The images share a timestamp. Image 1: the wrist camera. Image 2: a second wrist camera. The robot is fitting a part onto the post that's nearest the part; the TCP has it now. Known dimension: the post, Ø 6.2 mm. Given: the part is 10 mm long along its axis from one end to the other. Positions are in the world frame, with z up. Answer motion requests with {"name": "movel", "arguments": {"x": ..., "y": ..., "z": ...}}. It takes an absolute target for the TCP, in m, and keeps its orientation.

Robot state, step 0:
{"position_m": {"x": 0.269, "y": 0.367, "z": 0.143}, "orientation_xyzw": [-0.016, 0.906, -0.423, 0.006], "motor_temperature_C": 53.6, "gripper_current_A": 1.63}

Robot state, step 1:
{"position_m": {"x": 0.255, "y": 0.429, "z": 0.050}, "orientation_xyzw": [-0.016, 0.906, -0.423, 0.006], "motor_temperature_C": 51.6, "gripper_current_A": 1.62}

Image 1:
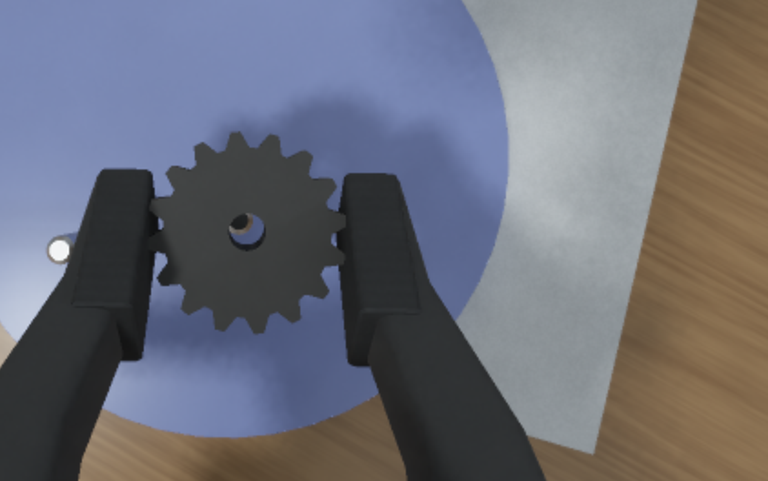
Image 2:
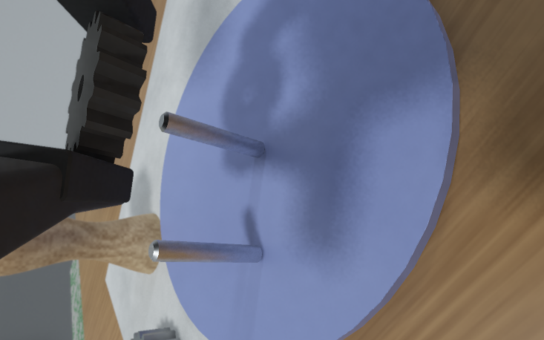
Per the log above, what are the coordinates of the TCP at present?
{"x": 0.255, "y": 0.429, "z": 0.050}

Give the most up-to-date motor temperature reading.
51.6 C
